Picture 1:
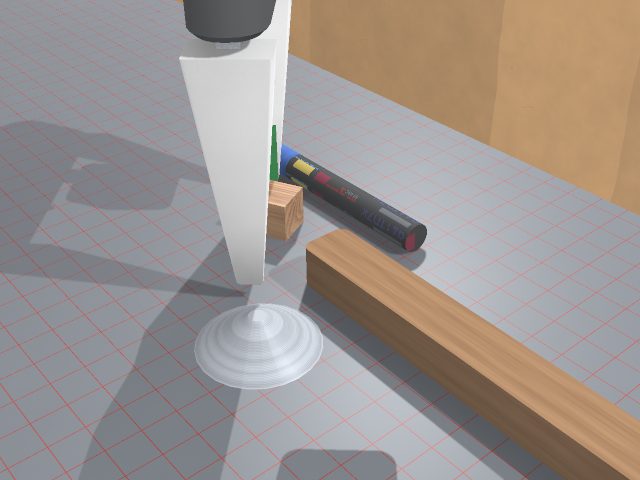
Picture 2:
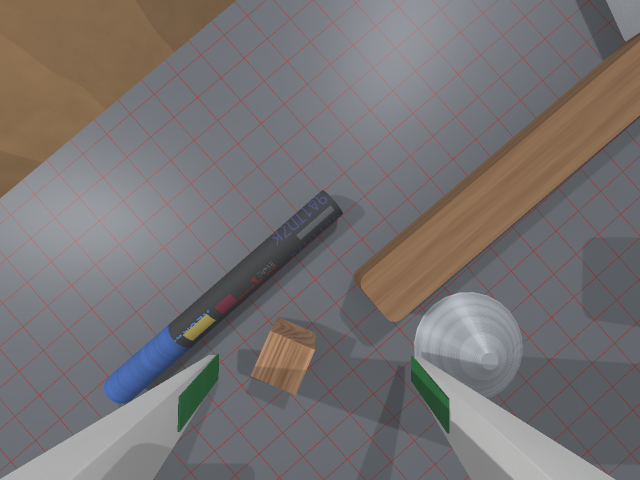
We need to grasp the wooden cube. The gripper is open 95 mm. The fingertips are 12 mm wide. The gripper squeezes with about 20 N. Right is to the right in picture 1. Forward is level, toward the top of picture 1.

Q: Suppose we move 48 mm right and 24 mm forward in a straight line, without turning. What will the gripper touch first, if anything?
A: The marker
